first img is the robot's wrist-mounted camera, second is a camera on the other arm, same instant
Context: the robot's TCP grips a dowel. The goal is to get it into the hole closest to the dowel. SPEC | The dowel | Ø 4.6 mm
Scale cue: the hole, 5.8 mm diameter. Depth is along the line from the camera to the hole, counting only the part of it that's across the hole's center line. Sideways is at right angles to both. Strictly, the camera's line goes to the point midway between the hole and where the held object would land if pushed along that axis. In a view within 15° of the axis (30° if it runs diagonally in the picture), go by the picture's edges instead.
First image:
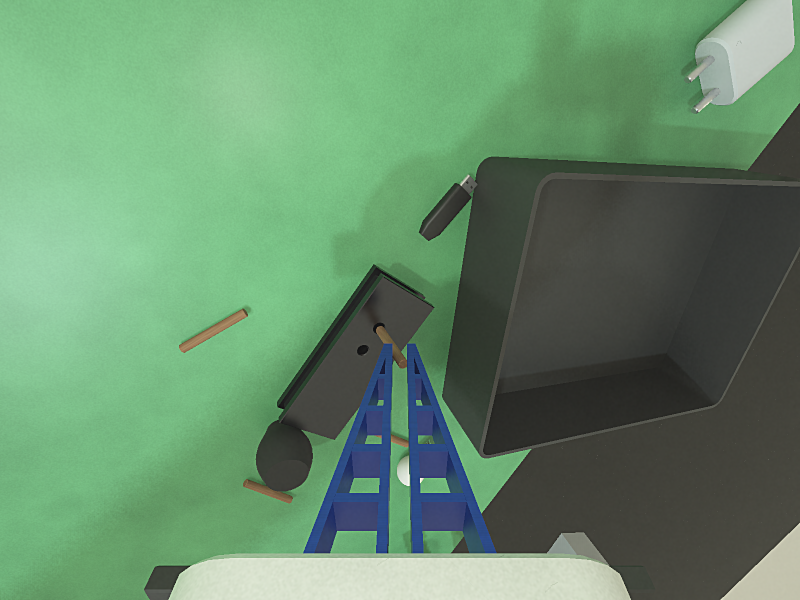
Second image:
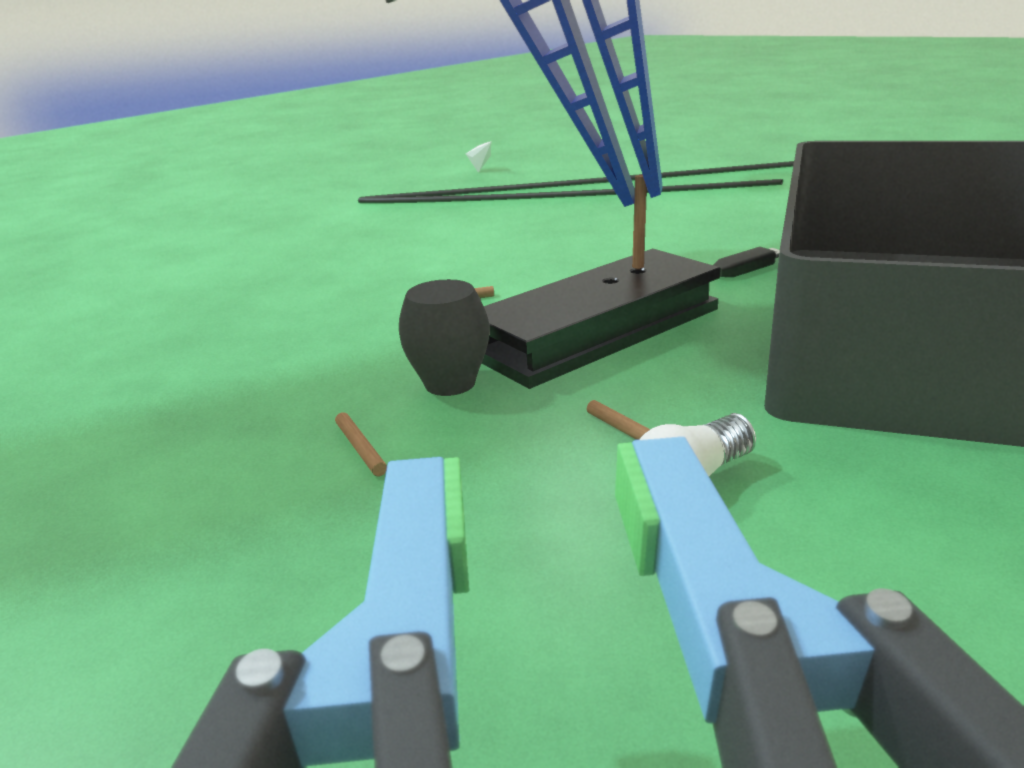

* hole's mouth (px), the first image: [379, 328]
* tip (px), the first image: [380, 329]
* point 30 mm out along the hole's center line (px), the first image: [397, 359]
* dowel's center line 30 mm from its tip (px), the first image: [399, 358]
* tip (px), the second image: [638, 267]
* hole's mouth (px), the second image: [638, 270]
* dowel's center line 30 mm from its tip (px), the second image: [640, 189]
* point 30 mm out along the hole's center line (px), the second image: [639, 194]
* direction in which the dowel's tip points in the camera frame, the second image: [0.04, 0.90, 0.42]
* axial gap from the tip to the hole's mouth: 1.6 mm
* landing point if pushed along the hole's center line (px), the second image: [638, 270]
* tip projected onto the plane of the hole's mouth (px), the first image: [379, 328]

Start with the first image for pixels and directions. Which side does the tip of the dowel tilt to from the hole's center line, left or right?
left

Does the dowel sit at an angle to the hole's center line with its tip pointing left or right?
left

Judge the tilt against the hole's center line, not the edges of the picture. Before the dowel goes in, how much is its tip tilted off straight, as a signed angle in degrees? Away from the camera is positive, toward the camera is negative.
+3°

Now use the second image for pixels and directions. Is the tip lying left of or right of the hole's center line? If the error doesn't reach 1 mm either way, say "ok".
ok

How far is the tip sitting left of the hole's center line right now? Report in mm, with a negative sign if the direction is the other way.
0.0
